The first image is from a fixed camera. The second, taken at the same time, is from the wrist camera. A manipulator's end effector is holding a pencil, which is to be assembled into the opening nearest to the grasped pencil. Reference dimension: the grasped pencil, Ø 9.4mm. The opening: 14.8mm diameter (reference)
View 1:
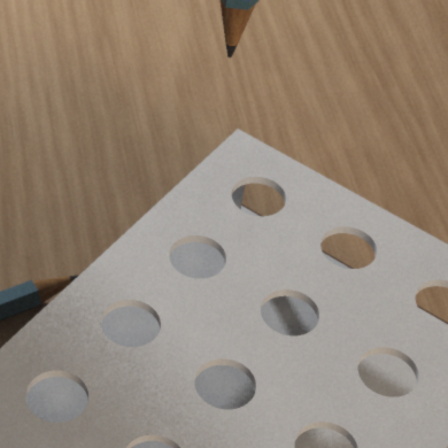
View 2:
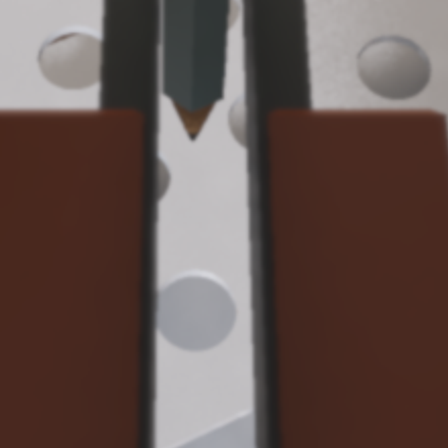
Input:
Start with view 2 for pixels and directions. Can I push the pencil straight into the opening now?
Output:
Yes. It's lined up and straight, so guide it straight in.
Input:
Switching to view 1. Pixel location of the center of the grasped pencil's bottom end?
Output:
(229, 56)
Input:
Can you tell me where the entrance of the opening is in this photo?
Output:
(197, 256)
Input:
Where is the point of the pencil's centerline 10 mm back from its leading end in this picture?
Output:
(235, 20)
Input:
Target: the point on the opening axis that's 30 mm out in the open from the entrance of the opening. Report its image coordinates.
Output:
(210, 174)
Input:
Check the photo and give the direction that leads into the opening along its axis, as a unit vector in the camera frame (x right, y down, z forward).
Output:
[-0.05, 0.64, 0.76]
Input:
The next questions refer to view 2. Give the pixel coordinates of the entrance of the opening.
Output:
(195, 310)
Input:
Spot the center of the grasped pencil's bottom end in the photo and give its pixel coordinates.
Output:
(192, 138)
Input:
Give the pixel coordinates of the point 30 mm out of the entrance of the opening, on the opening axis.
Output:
(196, 239)
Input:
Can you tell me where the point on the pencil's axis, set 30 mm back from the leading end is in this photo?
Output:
(195, 25)
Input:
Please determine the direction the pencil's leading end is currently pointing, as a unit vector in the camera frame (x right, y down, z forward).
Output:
[-0.01, 0.62, 0.78]
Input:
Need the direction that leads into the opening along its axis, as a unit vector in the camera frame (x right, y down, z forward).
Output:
[0.00, 0.62, 0.78]
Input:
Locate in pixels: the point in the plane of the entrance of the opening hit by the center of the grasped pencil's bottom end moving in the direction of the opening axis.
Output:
(189, 313)
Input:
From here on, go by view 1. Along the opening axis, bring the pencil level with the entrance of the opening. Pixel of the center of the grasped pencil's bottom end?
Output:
(199, 253)
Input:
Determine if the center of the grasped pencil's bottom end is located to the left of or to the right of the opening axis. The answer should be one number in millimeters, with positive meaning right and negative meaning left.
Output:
0.4
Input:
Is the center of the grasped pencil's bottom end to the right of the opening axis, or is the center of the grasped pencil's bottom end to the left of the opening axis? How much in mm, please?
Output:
Right, 0.4 mm
